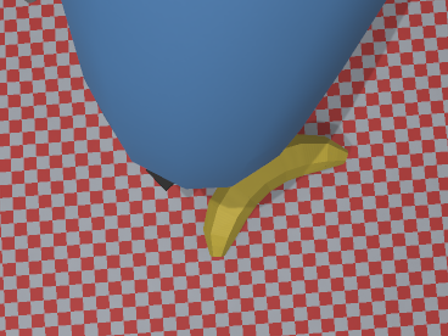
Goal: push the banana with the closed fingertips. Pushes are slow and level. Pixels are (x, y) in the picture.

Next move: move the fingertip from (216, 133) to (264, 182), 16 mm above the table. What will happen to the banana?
It slides along with almost no turn.
